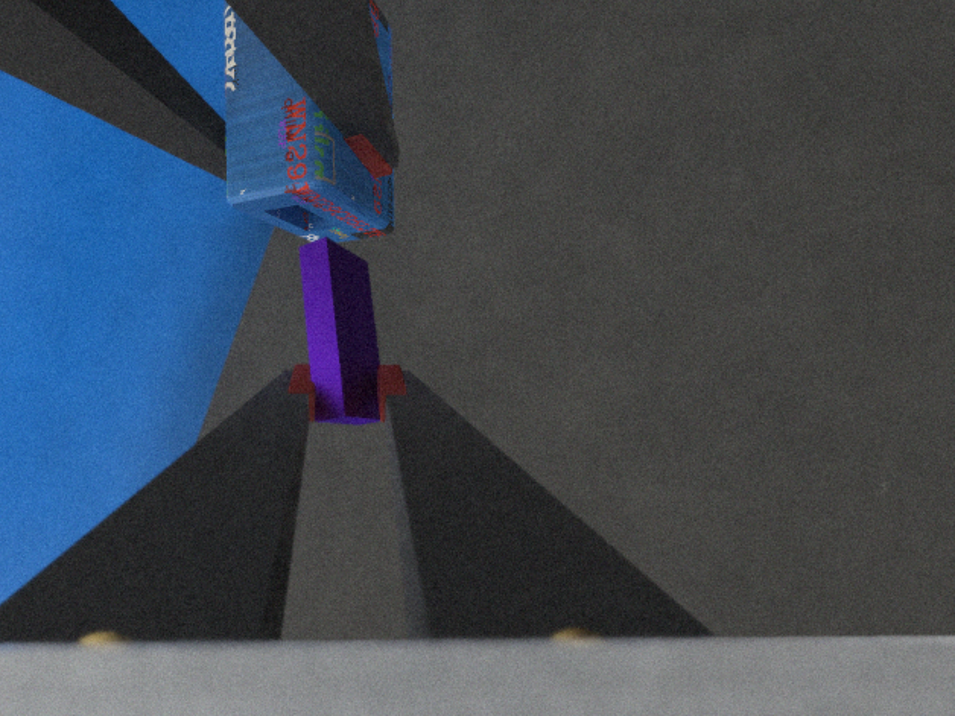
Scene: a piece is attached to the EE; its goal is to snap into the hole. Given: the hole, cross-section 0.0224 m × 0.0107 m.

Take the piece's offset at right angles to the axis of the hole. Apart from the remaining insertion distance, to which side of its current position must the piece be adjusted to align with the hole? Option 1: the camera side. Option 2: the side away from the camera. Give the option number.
2
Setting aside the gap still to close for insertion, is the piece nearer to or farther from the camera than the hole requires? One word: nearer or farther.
nearer
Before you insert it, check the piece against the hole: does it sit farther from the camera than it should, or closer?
Closer
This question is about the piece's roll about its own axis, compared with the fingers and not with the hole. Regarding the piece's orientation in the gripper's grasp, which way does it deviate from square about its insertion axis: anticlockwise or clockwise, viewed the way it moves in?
Anticlockwise
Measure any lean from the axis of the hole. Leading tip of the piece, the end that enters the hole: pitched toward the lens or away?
Away
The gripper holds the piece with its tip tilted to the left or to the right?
The tip is tilted to the left.
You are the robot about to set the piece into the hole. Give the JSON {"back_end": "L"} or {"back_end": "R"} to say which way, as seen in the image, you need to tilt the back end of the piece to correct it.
{"back_end": "L"}
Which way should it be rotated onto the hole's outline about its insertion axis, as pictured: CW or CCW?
CW
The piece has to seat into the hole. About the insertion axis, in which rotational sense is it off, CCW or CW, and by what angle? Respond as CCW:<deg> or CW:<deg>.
CCW:4.1
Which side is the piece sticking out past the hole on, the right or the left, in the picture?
right
